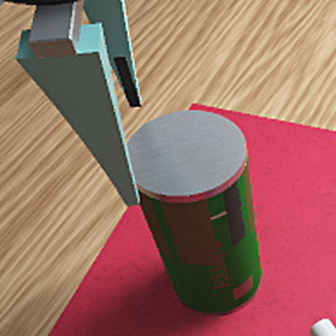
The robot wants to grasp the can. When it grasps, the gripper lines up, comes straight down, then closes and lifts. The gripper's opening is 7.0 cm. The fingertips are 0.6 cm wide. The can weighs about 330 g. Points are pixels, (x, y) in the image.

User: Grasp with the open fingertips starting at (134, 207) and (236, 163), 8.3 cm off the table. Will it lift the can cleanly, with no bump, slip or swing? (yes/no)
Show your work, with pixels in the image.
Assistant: Way in: clear.
The fingers overlap it by 3.9 cm from their tips.
Width at the pads: 6.1 cm
Once gripped, the pads press on it about 15° from head-on.
Weight: about 330 g
Center of mass: (204, 224), 1.6 cm horizontally from the middle of where it's gripped
The pads can hold that.
Answer: yes
